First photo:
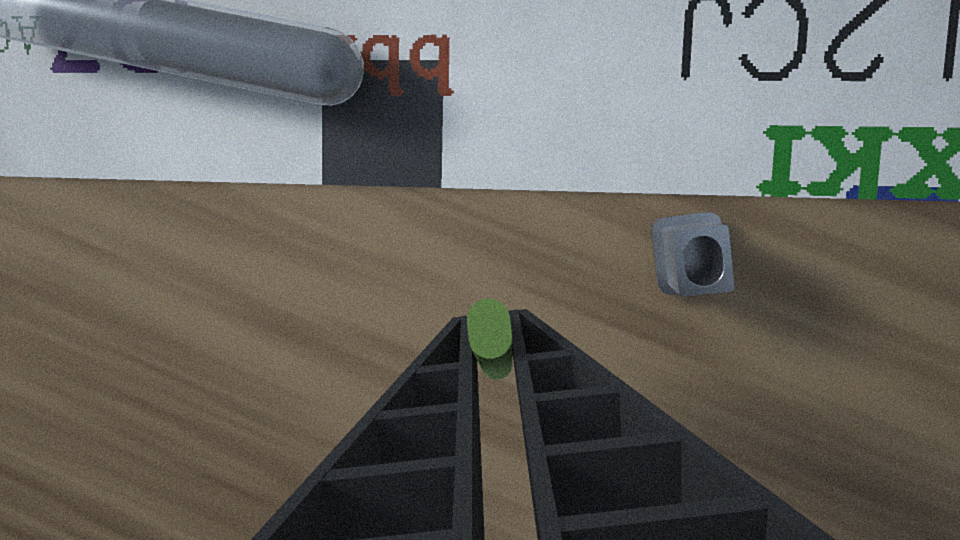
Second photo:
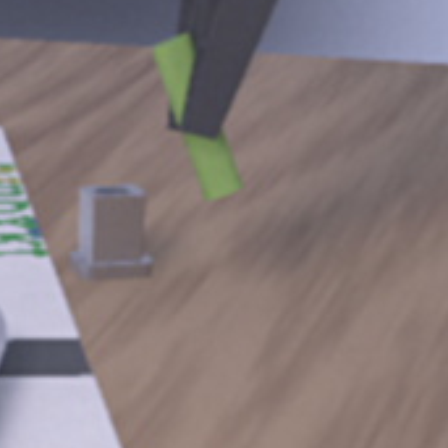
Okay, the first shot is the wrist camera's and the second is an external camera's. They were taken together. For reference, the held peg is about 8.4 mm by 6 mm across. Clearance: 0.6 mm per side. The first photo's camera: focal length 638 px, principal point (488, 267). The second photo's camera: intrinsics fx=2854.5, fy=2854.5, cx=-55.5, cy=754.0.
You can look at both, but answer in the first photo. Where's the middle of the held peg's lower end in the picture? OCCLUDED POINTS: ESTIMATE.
(496, 357)
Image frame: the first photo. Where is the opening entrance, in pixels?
(703, 261)
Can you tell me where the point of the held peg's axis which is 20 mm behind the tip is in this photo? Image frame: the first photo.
(492, 341)
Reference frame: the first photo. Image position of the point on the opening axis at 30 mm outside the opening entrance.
(745, 282)
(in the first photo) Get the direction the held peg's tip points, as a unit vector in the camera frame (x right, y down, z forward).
[0.04, 0.26, 0.97]
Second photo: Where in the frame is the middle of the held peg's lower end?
(223, 193)
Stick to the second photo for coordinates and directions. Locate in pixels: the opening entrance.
(112, 190)
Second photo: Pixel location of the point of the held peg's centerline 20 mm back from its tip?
(191, 102)
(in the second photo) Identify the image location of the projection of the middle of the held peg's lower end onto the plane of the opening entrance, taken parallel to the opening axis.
(222, 230)
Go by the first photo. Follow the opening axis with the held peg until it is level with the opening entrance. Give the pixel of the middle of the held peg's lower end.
(500, 347)
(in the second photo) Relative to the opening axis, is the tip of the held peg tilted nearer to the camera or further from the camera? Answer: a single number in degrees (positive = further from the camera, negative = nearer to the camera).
-2
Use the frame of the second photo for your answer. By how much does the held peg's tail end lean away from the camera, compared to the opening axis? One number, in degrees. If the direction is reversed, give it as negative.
2
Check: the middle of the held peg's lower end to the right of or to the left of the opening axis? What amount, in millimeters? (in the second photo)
23.9 mm right
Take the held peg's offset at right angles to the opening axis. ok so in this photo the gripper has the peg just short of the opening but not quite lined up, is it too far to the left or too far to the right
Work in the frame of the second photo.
too far to the right
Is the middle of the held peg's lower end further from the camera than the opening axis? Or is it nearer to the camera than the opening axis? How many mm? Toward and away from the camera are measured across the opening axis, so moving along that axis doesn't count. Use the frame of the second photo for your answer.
35.1 mm nearer
